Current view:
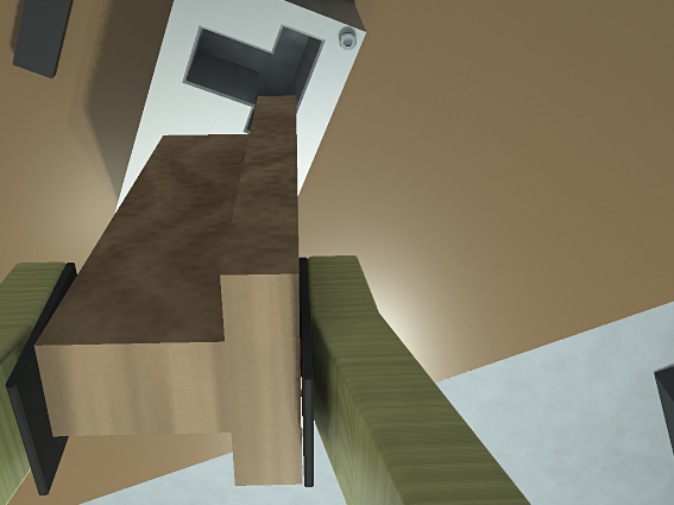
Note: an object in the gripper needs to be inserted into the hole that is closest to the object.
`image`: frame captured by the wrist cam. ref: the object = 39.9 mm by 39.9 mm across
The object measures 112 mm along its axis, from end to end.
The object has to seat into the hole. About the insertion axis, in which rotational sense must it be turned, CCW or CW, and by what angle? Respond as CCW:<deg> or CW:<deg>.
CW:21
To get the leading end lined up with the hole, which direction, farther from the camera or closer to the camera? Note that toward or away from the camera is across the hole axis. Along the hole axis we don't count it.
closer
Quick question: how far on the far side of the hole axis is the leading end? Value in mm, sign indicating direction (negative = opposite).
5.3
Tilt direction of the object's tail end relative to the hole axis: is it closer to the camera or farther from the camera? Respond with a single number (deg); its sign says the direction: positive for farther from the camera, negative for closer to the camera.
-6
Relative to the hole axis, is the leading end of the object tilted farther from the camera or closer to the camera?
farther
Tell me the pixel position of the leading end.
(231, 161)
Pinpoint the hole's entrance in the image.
(248, 75)
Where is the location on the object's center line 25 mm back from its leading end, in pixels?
(224, 190)
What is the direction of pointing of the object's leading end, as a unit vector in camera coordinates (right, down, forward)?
[-0.02, -0.41, 0.91]
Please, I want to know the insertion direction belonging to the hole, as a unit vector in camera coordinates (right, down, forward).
[-0.03, -0.50, 0.86]
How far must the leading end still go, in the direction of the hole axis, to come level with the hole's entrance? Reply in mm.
70.3 mm
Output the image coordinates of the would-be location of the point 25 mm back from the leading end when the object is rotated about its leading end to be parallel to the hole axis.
(225, 199)
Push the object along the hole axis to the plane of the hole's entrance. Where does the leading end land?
(243, 87)
